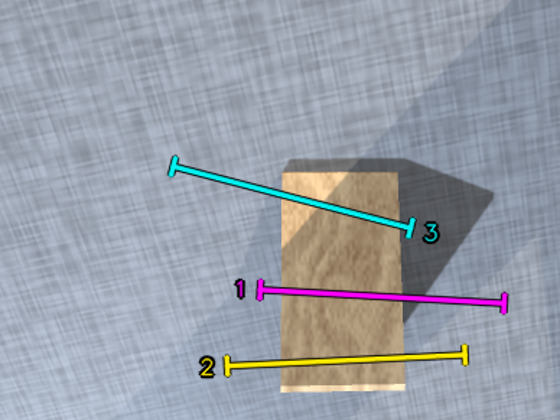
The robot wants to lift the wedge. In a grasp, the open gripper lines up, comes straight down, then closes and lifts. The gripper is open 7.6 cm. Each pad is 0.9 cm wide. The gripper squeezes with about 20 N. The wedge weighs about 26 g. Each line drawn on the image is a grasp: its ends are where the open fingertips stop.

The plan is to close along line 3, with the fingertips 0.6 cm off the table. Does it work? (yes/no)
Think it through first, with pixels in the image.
Open fingertips: (173, 166) and (410, 228)
Way in: clear.
The fingers overlap it by 0.9 cm from their tips.
They meet a corner or a slope.
That's too steep for friction to hold.
Answer: no
